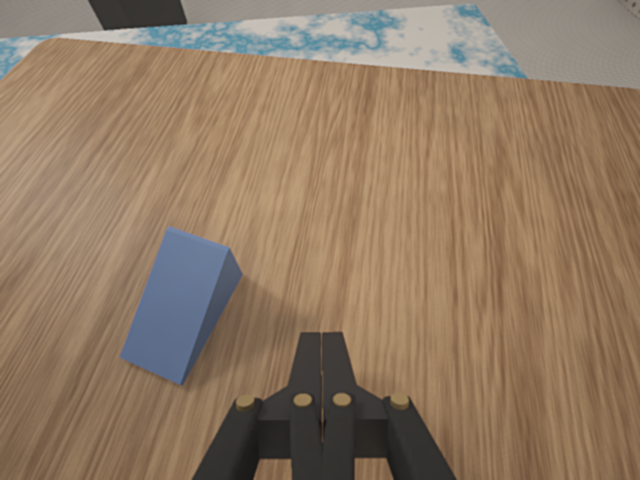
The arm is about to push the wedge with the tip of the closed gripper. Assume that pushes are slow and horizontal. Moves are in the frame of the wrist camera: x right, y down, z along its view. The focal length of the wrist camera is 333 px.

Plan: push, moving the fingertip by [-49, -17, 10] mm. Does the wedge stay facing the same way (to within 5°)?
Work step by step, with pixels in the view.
The push goes from [321, 345] to [205, 298].
In the view, it goes mostly left.
The center of mass is at [188, 292].
The push's line passes through the center of mass.
Pushing left, through the center of mass, slides it with almost no turn.
Answer: Yes.

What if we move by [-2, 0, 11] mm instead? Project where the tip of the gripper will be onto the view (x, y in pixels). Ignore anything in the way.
[316, 337]
